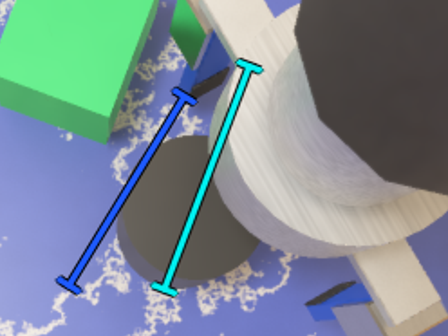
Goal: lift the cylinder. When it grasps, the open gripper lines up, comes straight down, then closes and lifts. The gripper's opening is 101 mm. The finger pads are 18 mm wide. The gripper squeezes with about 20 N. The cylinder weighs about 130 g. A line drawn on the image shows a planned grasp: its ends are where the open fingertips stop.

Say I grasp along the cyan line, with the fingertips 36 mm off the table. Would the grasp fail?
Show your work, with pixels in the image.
Open fingertips: (164, 289) and (249, 66)
Way in: clear.
The fingers overlap it by 20 mm from their tips.
Width at the pads: 56 mm
Once gripped, the pads press on it head-on.
Weight: about 130 g
Center of mass: (185, 218), 2 mm horizontally from the middle of where it's gripped
The pads can hold that.
Answer: No.
